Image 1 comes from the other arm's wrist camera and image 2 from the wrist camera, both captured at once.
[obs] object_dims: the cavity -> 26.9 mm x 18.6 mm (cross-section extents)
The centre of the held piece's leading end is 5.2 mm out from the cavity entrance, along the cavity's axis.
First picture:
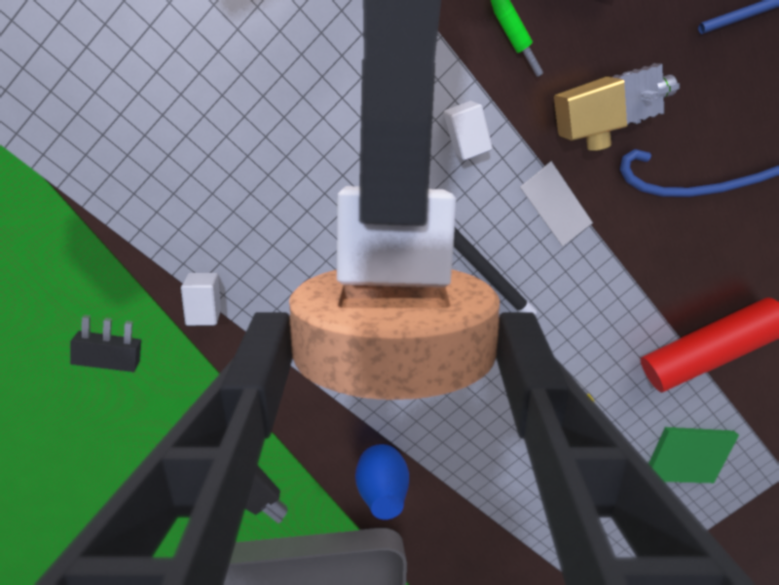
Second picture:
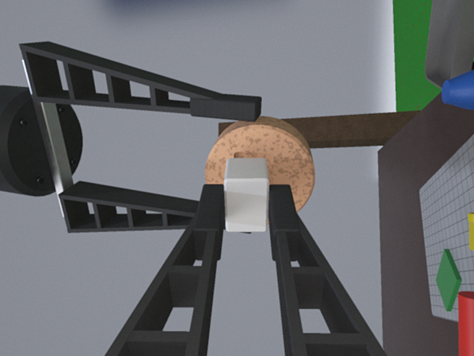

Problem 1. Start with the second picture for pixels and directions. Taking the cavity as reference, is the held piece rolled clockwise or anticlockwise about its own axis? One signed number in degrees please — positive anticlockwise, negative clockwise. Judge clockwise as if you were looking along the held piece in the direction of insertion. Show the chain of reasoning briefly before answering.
Across its leading end, its midline runs from (229, 182) to (263, 182)
Matched to the cavity, that would run from (229, 182) to (263, 183)
So it's rolled about 2° anticlockwise
=> 2

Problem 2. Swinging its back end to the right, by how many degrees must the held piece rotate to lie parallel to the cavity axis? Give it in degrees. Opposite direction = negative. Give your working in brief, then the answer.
Leading end at (246, 182)
20 mm back along its center line: (246, 206)
If it were straight, that would be at (242, 204)
The difference has a component of 4.9 px to the right
At about 2.43 px/mm, that's 4.9 / 2.43 = 2.0 mm
Its back end leans asin(2.0 / 20) = 6° that way, so its leading end points to the left
=> -6

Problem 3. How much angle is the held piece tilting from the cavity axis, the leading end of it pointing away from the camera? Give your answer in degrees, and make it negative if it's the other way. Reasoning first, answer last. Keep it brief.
If it were straight, the held piece would be seen about 27° from end-on
It's seen about 29° from end-on
Its back end leans 29 - 27 = 2° further from the camera, so its leading end points nearer to the camera
=> -2

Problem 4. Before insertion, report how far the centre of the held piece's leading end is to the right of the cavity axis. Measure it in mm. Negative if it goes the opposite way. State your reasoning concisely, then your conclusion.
Leading end at (246, 182), cavity at (252, 178)
Gap along the axis ≈ 5.2 mm
Pushed straight in, it lands at (247, 178)
Its miss has a component of 5.1 px to the left
Scale that way ≈ 2.09 px/mm
Offset = 5.1 / 2.09 = 2.4 mm
=> -2.4

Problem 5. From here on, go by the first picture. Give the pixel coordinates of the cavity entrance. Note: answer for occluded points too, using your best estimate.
(394, 295)

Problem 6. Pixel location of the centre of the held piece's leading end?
(392, 278)

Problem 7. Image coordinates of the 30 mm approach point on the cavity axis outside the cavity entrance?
(394, 172)

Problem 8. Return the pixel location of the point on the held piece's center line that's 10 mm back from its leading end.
(394, 237)

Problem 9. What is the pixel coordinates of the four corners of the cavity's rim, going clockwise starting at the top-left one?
(343, 283), (444, 283), (451, 308), (336, 308)

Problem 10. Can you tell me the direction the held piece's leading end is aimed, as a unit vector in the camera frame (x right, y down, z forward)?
[-0.04, 0.97, 0.25]

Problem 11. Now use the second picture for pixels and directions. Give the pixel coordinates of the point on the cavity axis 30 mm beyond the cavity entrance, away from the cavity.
(246, 211)

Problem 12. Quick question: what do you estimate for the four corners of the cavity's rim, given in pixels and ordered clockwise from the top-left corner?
(233, 151), (274, 153), (270, 204), (233, 201)

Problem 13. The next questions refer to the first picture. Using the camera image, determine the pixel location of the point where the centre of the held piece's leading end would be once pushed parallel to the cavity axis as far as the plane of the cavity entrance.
(392, 298)
